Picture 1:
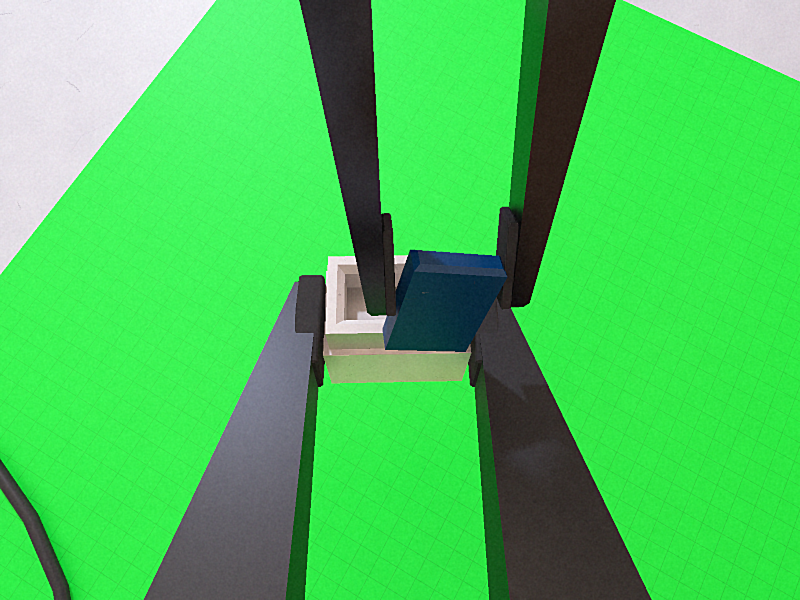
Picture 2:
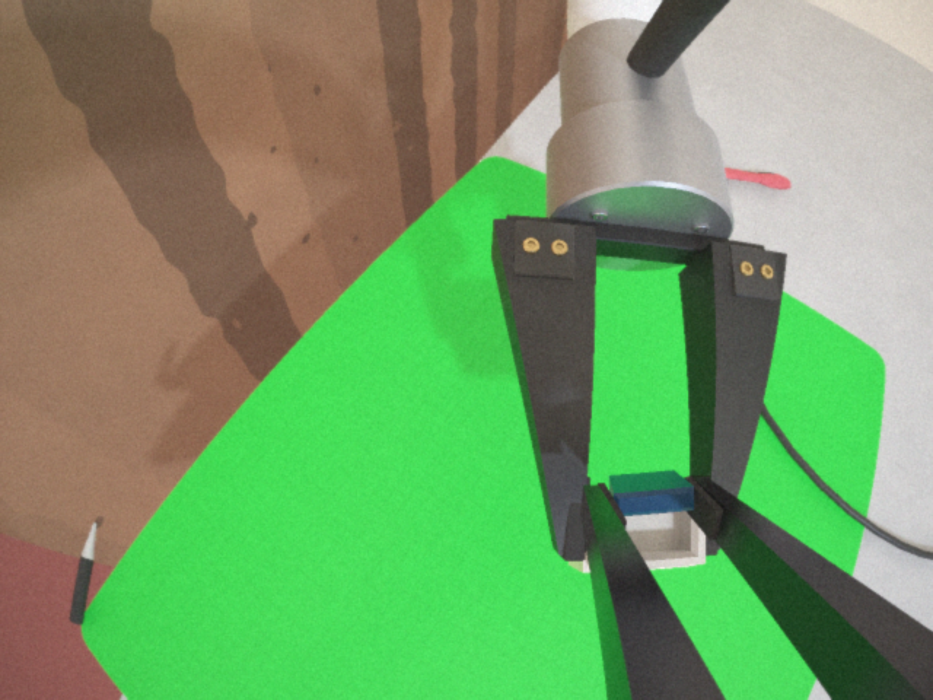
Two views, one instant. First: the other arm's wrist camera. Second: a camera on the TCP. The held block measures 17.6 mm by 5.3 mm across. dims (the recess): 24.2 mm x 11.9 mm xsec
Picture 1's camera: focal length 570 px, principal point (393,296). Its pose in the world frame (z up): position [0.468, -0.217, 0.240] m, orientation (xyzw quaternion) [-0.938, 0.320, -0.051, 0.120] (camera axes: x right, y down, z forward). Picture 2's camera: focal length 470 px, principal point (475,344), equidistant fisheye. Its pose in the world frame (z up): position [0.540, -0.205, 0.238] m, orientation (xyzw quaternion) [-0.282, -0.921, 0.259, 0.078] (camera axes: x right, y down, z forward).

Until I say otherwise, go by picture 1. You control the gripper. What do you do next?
Tilt the held block's tail end 12° to the left and 15° nearer to the camera, pivoting on its leading end. Roll it 4° clockwise, as seen from its tail end. Shift the held block 6.5 mm to the left and 13.5 mm further from the camera. Then guide it straight in.
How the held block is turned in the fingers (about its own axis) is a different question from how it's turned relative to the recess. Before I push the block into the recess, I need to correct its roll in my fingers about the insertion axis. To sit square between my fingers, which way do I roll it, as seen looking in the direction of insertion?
Clockwise
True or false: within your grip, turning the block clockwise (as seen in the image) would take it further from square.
False
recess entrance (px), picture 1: (396,292)
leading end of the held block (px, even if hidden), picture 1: (422,343)
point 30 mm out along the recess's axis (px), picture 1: (397,219)
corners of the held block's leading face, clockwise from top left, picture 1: (386,335), (456,338), (458,350), (388,348)
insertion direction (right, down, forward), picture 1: [0.00, 0.44, 0.90]
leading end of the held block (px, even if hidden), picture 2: (641,481)
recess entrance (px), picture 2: (654,533)
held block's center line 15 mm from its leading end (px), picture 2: (648,492)
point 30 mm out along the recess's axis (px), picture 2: (703,537)
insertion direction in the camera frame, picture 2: [0.00, 0.34, 0.94]
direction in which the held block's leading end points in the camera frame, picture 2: [0.23, 0.11, 0.97]
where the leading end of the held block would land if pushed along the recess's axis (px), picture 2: (636,482)
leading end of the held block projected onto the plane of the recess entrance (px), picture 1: (422,349)
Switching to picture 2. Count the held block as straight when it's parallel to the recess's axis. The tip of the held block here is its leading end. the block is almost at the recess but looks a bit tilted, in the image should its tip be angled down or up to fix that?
its tip should be angled down.
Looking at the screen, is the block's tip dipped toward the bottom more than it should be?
No
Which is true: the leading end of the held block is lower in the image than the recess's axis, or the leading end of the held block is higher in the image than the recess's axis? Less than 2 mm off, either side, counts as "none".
higher
